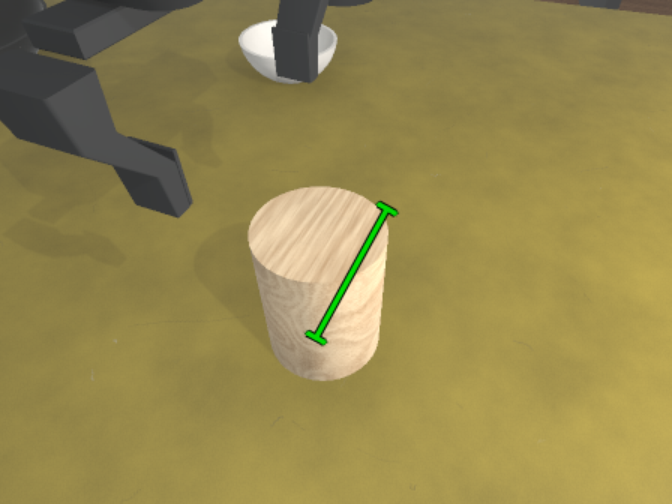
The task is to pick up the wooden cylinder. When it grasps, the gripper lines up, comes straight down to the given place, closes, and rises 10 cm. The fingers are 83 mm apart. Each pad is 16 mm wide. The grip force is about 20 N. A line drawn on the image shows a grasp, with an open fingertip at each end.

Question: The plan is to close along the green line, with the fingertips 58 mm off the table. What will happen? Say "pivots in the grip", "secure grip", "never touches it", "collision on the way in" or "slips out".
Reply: secure grip
